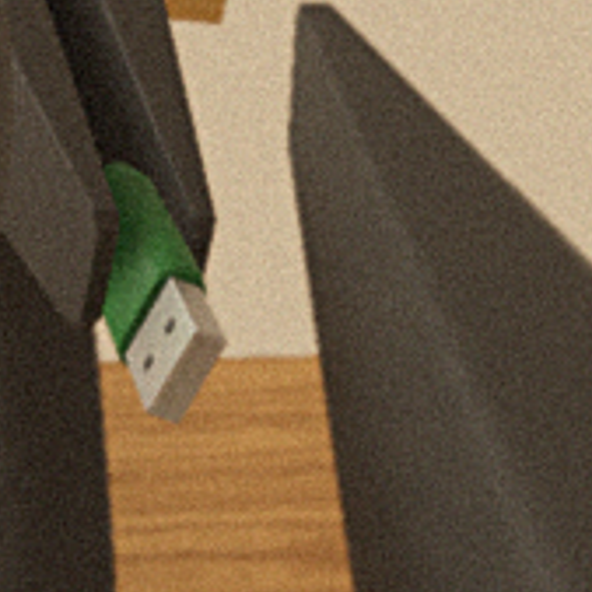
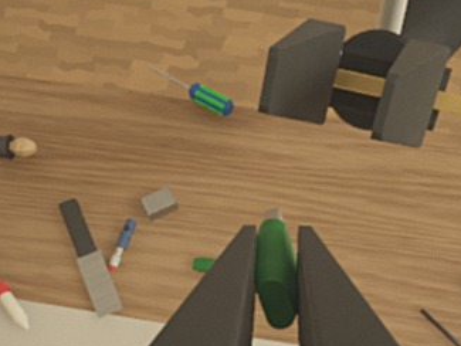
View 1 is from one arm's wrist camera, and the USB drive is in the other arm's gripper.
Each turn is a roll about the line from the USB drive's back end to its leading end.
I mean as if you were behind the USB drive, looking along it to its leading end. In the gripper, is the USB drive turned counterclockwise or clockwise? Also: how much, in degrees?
counterclockwise, 18°

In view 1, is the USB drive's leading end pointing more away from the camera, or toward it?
toward

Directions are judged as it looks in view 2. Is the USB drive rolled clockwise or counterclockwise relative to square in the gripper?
counterclockwise

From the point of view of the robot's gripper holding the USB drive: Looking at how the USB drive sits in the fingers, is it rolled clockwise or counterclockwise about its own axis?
counterclockwise

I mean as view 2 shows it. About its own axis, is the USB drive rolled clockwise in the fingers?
no
